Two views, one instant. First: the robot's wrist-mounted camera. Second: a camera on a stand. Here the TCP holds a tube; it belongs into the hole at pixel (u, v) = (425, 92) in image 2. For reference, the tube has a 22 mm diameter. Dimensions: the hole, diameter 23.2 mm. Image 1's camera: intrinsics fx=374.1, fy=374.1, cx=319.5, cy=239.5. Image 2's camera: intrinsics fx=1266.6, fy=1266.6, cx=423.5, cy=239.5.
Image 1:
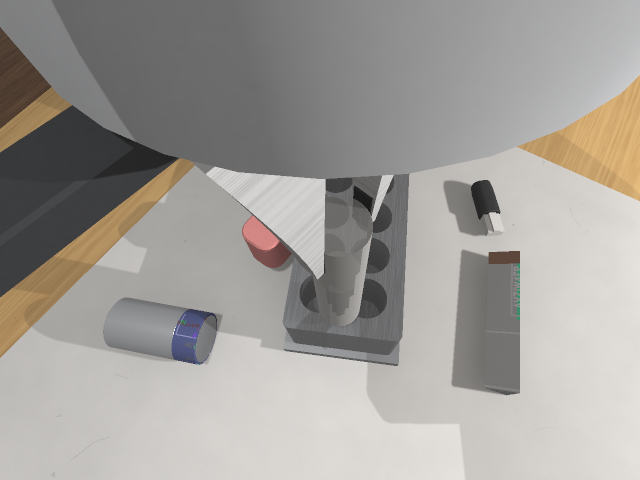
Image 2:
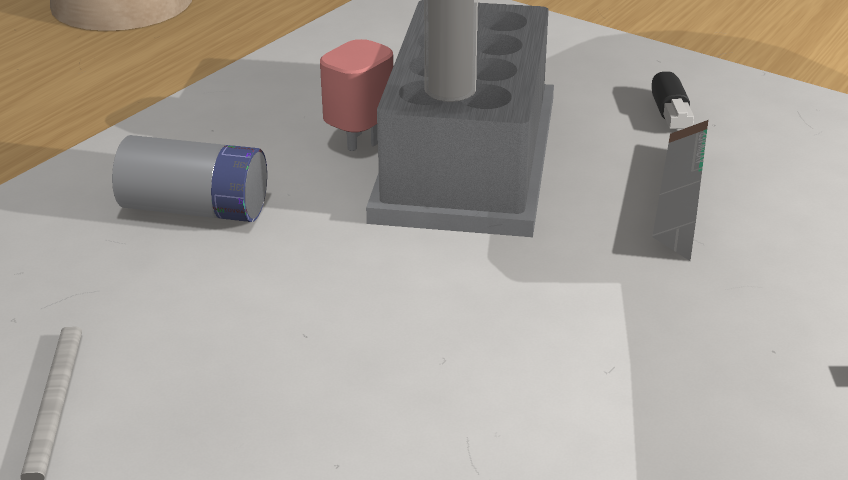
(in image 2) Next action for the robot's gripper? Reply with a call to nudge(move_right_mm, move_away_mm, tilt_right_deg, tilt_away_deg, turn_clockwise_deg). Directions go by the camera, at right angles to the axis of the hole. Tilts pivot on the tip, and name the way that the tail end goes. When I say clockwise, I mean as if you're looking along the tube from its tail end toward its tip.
nudge(-10.9, 9.8, 0, 0, 0)
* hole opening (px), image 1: (319, 292)
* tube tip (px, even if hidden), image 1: (339, 306)
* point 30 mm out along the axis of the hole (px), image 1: (316, 273)
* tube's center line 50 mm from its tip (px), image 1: (338, 273)
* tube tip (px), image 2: (450, 90)
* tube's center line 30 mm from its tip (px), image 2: (450, 26)
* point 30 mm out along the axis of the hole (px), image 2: (424, 29)
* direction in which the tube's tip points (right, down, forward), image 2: [0.00, 0.83, 0.56]
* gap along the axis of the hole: 5.8 mm
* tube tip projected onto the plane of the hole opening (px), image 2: (450, 103)
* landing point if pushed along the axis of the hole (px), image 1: (339, 309)
